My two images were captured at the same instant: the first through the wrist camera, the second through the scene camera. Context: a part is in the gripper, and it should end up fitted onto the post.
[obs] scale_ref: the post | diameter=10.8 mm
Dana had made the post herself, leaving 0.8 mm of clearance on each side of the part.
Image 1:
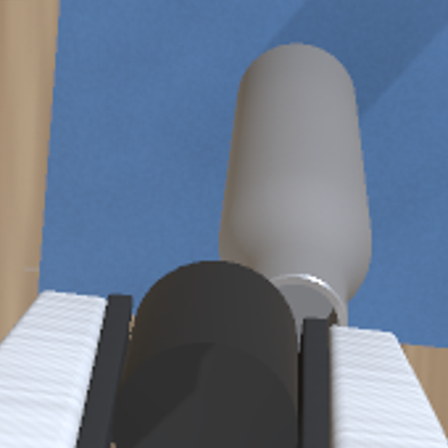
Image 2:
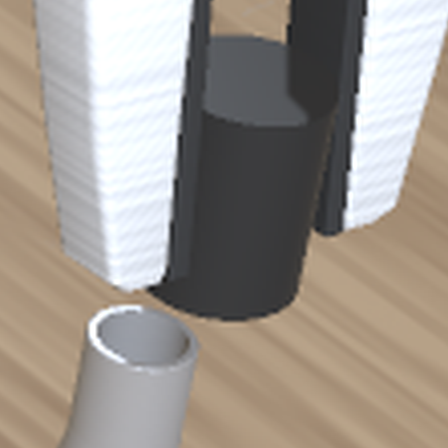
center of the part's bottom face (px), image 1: [214, 337]
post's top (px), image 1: [294, 325]
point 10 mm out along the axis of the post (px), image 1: [294, 364]
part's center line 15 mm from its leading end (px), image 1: [208, 400]
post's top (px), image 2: [142, 336]
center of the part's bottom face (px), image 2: [213, 274]
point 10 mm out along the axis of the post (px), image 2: [160, 247]
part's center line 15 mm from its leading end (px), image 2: [241, 138]
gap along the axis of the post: 0.5 cm
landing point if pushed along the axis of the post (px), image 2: [205, 316]
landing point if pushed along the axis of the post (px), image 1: [216, 320]
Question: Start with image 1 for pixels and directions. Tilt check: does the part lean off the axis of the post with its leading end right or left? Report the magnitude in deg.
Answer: 0°
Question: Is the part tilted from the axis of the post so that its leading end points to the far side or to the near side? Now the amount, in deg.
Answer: 0°
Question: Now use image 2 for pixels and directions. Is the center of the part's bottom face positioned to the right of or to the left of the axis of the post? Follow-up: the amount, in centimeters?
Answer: 0.5 cm right
